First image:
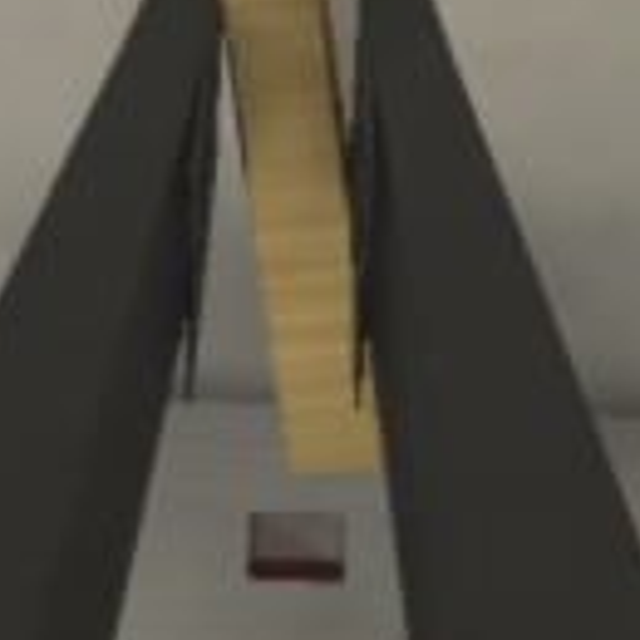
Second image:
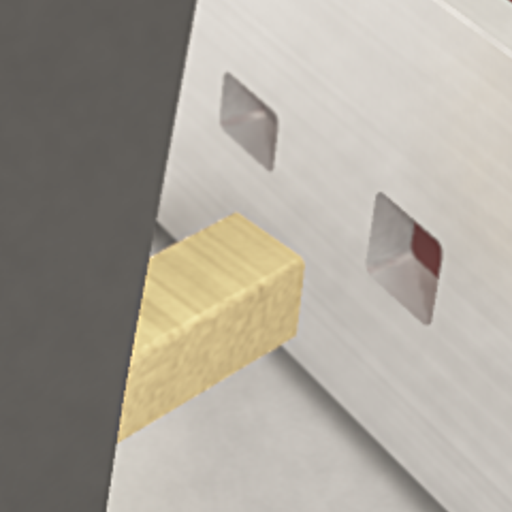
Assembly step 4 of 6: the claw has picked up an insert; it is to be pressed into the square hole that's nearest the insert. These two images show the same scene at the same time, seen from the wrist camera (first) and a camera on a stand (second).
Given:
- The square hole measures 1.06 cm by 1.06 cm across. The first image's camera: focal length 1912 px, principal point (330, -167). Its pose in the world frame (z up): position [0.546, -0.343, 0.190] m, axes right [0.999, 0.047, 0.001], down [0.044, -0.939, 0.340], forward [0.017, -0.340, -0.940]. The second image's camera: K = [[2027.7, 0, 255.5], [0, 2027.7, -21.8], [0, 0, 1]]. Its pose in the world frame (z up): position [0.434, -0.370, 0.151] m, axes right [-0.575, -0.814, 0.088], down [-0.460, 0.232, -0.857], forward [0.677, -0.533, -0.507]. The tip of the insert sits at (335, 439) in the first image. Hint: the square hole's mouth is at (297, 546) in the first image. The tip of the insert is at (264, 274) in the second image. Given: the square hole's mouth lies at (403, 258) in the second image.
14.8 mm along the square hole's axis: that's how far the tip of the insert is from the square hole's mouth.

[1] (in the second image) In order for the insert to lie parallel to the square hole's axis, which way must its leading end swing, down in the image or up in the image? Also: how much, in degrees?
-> Down, 7°
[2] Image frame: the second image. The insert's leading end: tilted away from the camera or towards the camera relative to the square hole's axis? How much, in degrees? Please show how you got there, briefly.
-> Leading end at (264, 274)
10 mm back along its center line: (188, 317)
If it were straight, that would be at (177, 307)
The difference has a component of 5.2 px towards the camera
At about 4.94 px/mm, that's 5.2 / 4.94 = 1.1 mm
Its back end leans asin(1.1 / 10) = 6° that way, so its leading end points away from the camera
Final answer: Away, 6°
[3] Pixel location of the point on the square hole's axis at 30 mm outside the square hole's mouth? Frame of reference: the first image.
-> (310, 303)
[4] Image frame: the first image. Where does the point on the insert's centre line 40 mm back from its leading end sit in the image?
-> (288, 90)
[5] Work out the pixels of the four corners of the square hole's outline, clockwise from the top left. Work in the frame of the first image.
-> (249, 510), (347, 514), (348, 583), (245, 579)
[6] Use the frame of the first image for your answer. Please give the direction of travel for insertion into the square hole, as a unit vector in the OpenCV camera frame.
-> [-0.05, 0.94, 0.34]
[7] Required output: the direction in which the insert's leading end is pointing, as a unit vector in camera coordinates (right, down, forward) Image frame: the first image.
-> [0.11, 0.94, 0.33]
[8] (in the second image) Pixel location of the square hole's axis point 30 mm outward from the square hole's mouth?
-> (149, 359)
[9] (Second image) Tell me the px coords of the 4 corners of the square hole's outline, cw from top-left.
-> (376, 187), (444, 245), (430, 330), (364, 271)
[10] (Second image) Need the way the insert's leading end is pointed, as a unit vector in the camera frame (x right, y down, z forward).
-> [0.71, -0.31, 0.63]
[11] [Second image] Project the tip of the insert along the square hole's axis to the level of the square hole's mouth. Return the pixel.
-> (384, 228)
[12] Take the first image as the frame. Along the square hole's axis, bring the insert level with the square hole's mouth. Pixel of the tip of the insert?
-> (328, 557)
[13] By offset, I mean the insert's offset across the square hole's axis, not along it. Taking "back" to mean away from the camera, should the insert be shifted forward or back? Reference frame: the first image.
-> back
